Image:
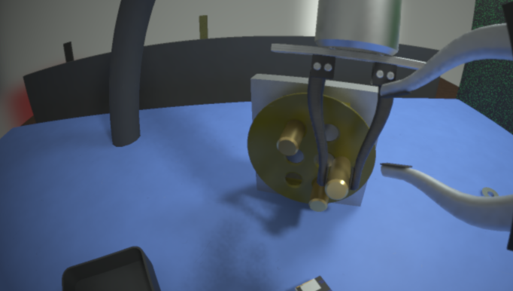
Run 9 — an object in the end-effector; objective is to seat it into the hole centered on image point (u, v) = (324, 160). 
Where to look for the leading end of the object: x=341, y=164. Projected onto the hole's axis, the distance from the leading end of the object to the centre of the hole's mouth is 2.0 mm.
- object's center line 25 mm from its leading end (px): x=339, y=174
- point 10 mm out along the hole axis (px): x=323, y=166
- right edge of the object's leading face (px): x=349, y=165
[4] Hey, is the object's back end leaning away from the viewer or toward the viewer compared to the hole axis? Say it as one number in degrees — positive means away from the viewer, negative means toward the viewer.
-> -14
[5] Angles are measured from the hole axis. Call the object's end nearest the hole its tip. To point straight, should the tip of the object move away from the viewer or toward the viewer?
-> toward
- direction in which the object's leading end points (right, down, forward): [0.21, -0.25, 0.94]
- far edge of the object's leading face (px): x=340, y=171
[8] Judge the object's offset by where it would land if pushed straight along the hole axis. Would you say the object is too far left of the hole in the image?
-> No
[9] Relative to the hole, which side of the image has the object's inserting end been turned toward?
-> Right
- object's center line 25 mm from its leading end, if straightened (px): x=340, y=180
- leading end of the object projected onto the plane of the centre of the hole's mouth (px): x=341, y=163
